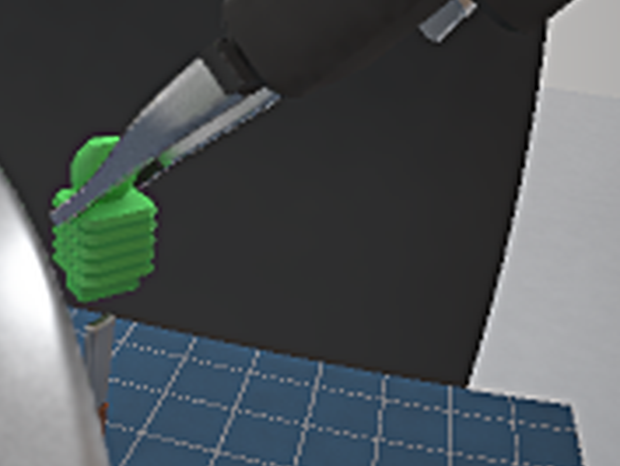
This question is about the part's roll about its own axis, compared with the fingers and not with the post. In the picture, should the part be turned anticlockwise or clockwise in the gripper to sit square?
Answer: anticlockwise
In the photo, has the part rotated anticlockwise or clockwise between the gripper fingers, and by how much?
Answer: It has rotated 25° clockwise between the fingers.
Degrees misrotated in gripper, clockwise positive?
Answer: +25°
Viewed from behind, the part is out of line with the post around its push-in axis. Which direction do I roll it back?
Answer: Counterclockwise
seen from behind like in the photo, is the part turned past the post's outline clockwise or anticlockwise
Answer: clockwise
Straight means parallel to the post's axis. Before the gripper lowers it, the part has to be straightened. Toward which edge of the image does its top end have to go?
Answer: Right
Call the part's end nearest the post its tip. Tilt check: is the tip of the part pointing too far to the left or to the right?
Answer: right
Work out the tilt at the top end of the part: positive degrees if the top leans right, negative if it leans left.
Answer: -2°
